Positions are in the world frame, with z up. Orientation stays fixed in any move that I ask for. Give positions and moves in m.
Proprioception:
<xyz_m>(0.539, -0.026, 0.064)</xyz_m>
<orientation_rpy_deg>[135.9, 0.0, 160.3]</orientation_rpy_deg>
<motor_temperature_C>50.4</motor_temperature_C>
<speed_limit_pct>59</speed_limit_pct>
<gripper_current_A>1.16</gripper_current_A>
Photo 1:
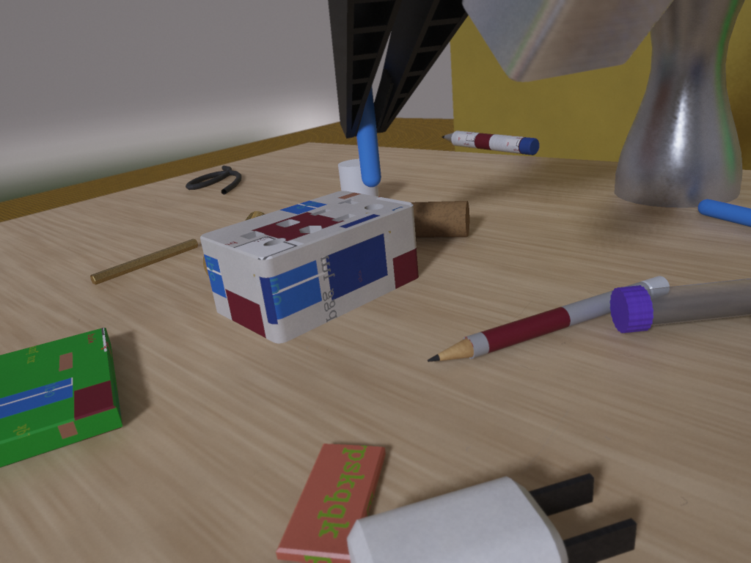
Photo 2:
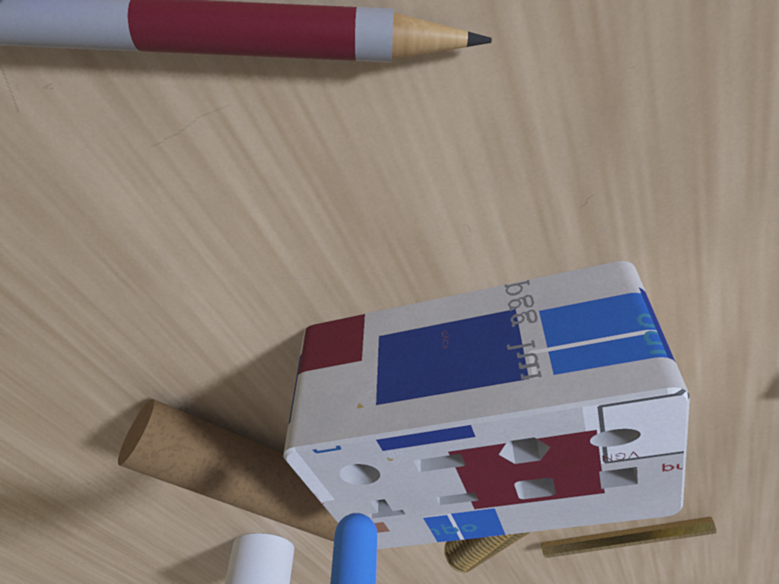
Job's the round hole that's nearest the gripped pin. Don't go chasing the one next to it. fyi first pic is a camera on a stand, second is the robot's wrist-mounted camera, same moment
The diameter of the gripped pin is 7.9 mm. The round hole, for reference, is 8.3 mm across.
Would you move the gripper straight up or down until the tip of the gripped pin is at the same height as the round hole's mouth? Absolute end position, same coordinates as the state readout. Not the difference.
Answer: (0.539, -0.026, 0.056)

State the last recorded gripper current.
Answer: 1.16 A
